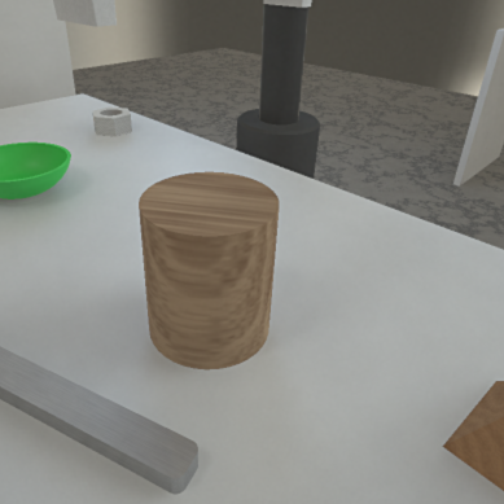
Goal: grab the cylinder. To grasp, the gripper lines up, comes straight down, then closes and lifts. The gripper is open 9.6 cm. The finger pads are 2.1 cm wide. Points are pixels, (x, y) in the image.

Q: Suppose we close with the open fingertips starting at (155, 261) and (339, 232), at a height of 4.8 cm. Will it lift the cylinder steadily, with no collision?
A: No
